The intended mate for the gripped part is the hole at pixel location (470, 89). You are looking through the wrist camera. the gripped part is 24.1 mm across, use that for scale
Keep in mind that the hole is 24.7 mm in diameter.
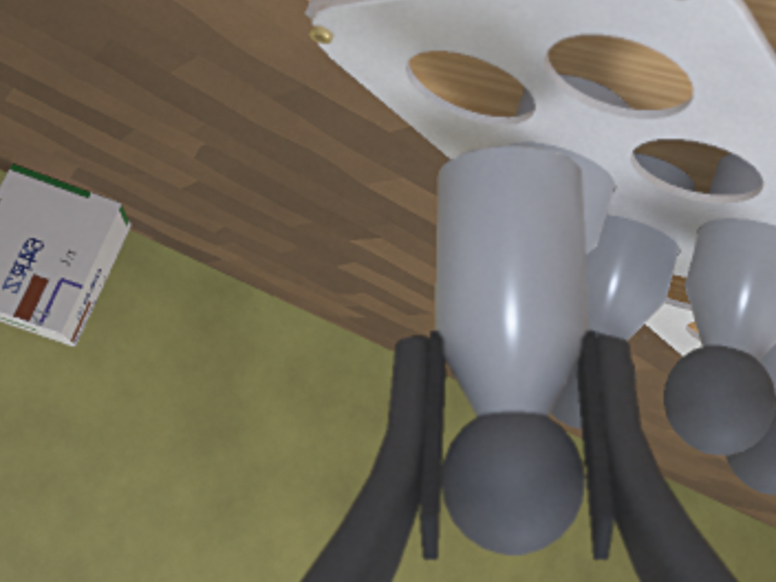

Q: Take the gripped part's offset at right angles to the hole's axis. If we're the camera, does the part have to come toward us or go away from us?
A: away from us
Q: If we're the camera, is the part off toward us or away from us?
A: toward us
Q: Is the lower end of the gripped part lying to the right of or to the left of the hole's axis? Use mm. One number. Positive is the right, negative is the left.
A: 11.4
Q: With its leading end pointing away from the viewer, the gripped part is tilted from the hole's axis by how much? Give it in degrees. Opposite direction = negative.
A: 3
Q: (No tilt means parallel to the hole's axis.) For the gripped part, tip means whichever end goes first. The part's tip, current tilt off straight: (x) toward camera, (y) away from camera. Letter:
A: y
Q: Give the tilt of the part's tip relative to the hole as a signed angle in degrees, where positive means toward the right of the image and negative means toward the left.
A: -17°
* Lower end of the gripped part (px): (510, 175)
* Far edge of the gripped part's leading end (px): (500, 201)
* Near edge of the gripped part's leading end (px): (521, 145)
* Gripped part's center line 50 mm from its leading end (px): (512, 482)
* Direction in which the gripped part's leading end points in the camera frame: [0.00, -0.94, 0.33]
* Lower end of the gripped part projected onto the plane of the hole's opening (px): (540, 86)
